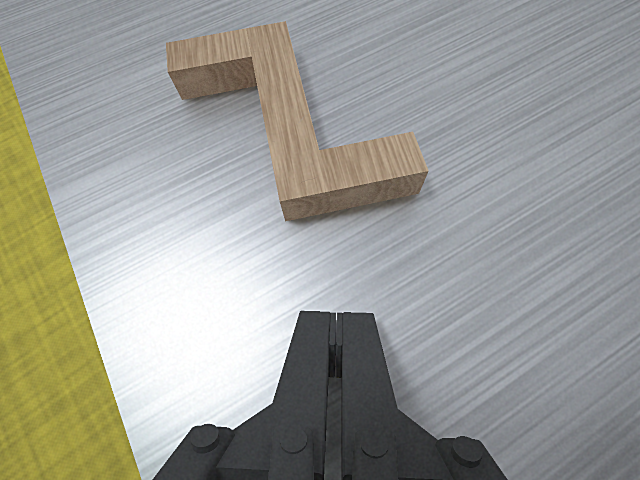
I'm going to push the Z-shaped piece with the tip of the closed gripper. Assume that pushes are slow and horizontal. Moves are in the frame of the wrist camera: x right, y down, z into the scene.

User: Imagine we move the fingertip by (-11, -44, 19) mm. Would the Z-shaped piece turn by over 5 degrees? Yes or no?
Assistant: No
